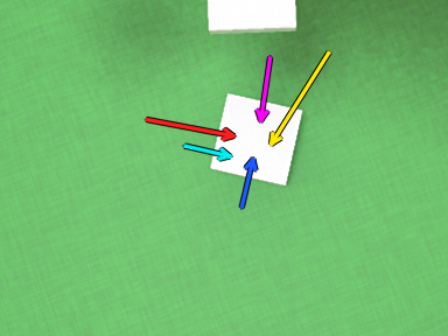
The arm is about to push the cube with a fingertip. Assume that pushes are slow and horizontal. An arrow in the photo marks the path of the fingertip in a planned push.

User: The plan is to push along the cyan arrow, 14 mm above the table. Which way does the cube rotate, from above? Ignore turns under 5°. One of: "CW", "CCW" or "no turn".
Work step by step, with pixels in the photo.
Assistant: The push goes from (185, 145) to (229, 156).
In the photo, it goes mostly right.
The center of mass is at (257, 141).
The push's line passes below the center of mass.
Pushing right, below the center of mass, turns it counterclockwise.
Answer: CCW
